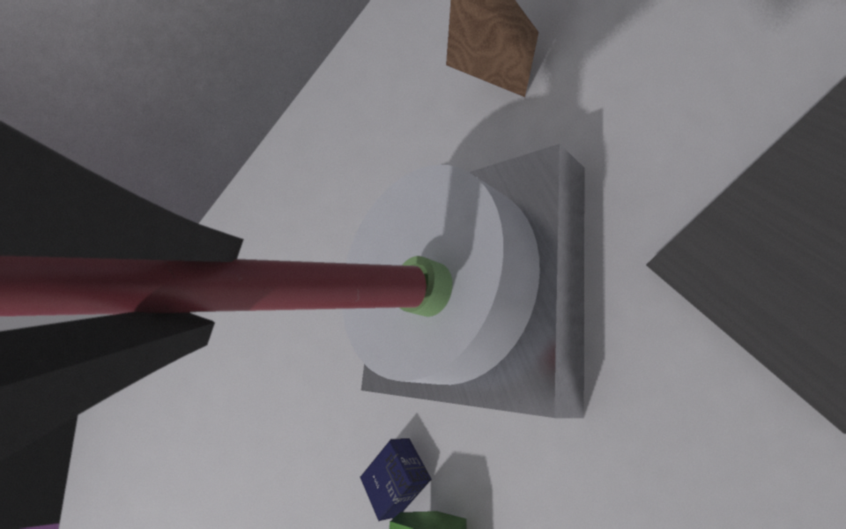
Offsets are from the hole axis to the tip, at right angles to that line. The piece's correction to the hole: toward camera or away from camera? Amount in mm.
Away from camera, 5.7 mm.
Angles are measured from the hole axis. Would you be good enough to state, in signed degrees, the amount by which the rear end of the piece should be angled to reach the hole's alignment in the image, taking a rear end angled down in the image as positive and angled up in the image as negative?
-14°
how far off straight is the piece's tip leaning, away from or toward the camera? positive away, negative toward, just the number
-11°
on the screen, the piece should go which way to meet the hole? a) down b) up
b
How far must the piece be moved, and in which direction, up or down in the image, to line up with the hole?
0.7 mm up
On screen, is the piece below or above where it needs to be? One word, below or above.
below
